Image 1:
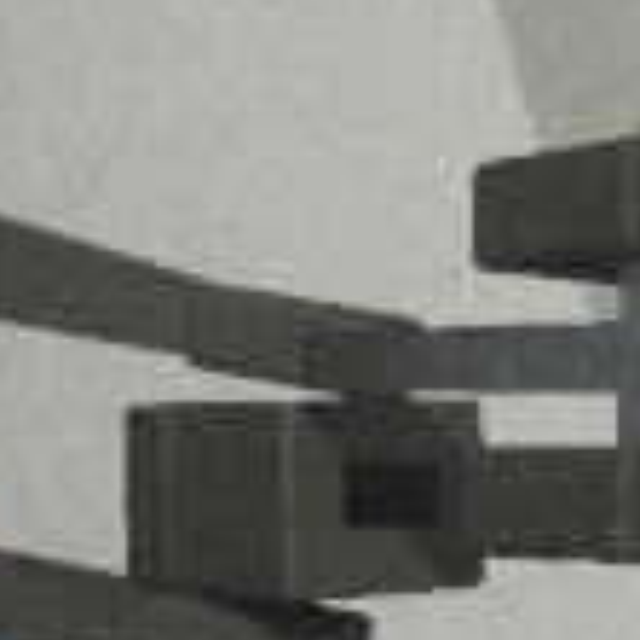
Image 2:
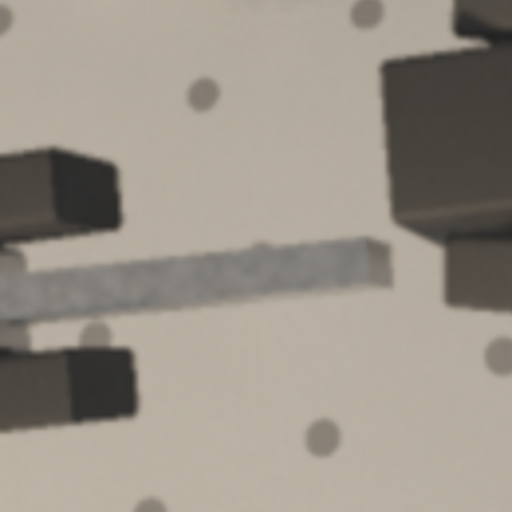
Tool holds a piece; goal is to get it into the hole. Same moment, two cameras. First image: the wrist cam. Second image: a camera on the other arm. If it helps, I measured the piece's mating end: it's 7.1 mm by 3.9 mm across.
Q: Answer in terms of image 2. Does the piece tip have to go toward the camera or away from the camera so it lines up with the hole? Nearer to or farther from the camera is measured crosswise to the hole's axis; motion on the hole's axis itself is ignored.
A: Away
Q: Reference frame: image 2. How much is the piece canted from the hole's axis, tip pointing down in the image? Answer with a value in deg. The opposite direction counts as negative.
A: 1
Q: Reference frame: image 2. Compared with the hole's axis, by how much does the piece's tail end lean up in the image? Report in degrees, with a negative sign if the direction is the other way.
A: 1
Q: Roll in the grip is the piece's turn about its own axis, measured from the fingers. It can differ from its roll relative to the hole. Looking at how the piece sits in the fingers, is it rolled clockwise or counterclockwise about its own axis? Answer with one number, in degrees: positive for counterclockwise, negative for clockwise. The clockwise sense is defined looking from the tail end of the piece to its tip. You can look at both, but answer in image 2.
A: 1
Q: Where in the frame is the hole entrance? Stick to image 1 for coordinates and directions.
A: (390,497)
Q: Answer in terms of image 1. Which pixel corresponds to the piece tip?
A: (347,363)
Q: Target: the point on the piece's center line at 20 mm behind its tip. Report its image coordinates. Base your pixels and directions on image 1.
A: (527,360)
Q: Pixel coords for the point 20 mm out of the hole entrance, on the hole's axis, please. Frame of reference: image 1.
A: (569,504)
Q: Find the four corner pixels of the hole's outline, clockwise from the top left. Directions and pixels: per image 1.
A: (341,464), (436,460), (438,529), (342,535)
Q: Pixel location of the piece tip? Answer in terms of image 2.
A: (380,263)
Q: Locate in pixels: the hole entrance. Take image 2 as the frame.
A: (411,159)
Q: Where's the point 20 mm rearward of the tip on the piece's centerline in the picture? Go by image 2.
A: (151,286)
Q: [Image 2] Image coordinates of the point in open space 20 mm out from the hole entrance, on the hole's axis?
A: (191,188)
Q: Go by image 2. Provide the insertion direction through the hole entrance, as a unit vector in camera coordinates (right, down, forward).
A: [0.98, -0.12, -0.19]
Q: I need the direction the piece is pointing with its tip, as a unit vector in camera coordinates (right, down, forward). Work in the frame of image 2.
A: [0.98, -0.10, -0.19]
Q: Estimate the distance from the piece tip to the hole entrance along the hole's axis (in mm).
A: 2.0 mm
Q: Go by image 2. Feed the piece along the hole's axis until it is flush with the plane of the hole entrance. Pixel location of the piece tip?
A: (404,260)
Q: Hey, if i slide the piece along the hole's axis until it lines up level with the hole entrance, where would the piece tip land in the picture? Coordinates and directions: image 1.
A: (330,364)
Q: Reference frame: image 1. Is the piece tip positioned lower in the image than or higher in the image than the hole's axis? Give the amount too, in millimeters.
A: Higher, 9.2 mm
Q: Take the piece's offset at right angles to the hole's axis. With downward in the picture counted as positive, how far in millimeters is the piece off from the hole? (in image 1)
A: -9.2 mm
